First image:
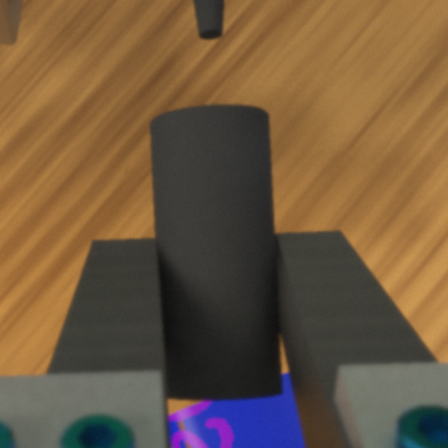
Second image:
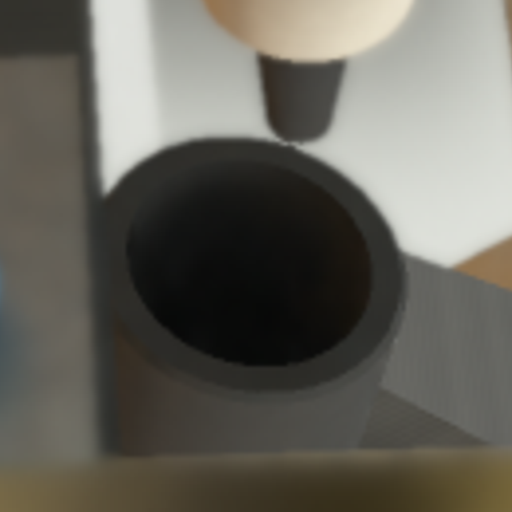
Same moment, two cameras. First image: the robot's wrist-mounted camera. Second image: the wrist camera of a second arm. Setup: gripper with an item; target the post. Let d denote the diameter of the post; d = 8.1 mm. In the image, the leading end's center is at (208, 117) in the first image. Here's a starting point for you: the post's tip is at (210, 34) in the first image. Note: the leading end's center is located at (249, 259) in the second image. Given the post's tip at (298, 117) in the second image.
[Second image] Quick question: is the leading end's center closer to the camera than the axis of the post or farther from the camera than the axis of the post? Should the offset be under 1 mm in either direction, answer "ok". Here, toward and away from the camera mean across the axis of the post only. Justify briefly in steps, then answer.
The second image: leading end at (249, 259), post at (298, 117)
The first image: leading end at (208, 117), post at (210, 34)
Let g be the gap along the axis, d the offset away from the second image's camera, and s the offset to the right in the second image
s ≈ -1.6 mm
In the second image it looks 5.4 mm out along the axis: 0.61 g - 0.79 d - 0.01 s = 5.4
In the first image it looks 8.0 mm out along the axis: 0.91 g - 0.42 s = 8.0
Solving: g = 8.1 mm, d = -0.6 mm
Final answer: ok

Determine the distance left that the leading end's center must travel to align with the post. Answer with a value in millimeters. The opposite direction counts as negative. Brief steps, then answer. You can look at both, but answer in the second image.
Leading end at (249, 259), post at (298, 117)
Gap along the axis ≈ 8.1 mm
Pushed straight on, it lands at (253, 128)
Its miss has a component of 45.3 px left
Scale that way ≈ 28.45 px/mm
Offset = 45.3 / 28.45 = 1.6 mm
Final answer: -1.6

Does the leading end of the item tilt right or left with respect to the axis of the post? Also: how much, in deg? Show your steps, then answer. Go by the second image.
Leading end at (249, 259)
10 mm back along its center line: (211, 399)
If it were straight, that would be at (245, 402)
The difference has a component of 34.1 px left
At about 25.13 px/mm, that's 34.1 / 25.13 = 1.4 mm
Its rear end leans asin(1.4 / 10) = 8° that way, so its leading end points right
Final answer: Right, 8 degrees
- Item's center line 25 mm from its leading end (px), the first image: (220, 363)
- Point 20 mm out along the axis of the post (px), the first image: (220, 227)
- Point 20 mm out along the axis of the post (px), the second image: (284, 417)
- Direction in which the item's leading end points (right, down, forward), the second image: [0.05, -0.69, -0.73]
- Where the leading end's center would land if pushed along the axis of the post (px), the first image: (204, 42)
